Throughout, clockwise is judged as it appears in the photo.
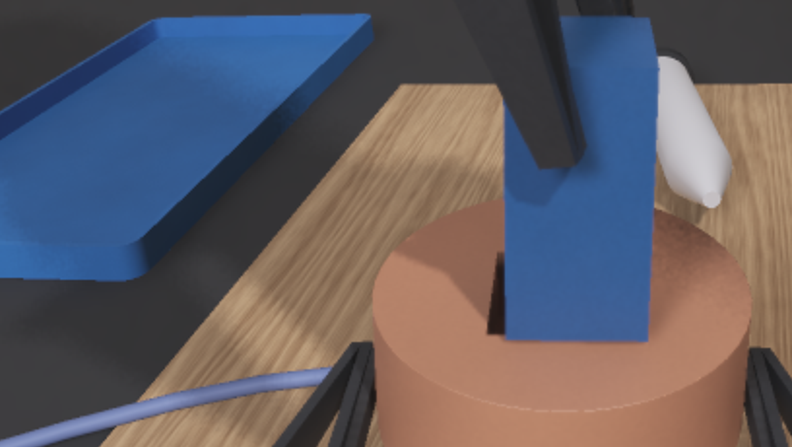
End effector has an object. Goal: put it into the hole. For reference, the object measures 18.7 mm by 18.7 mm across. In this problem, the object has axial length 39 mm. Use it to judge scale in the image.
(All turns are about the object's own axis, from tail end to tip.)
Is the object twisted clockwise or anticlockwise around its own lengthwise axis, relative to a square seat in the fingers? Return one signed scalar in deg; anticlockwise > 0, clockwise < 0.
17
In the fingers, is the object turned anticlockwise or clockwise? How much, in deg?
17° anticlockwise
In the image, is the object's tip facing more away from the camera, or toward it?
Away
